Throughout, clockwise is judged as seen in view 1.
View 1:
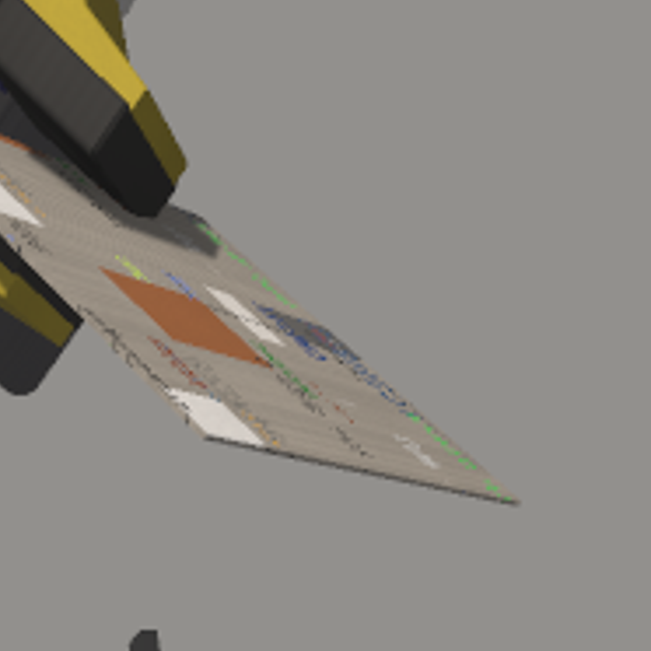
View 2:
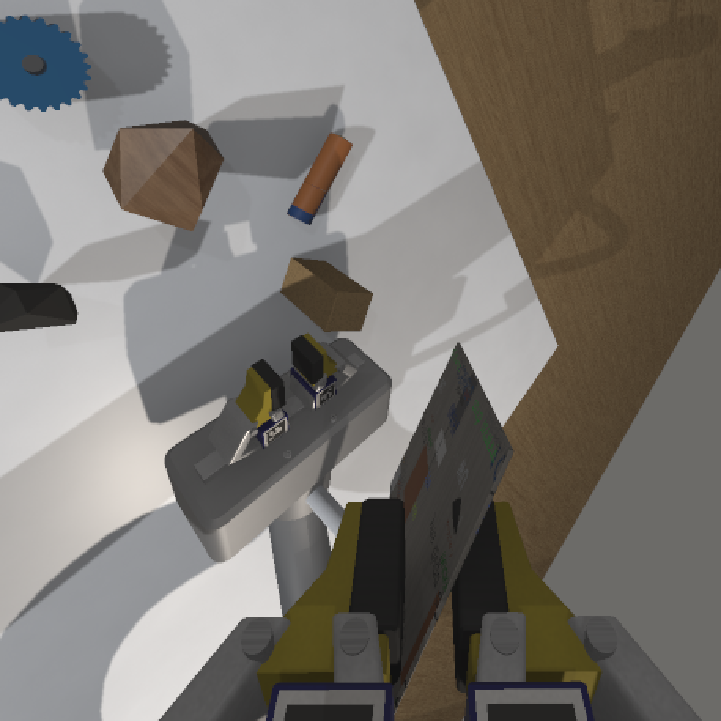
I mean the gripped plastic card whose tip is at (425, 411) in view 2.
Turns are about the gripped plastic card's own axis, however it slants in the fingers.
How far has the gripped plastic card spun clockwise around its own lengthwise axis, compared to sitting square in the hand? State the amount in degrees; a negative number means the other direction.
-26.1
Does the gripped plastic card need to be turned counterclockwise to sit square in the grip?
no
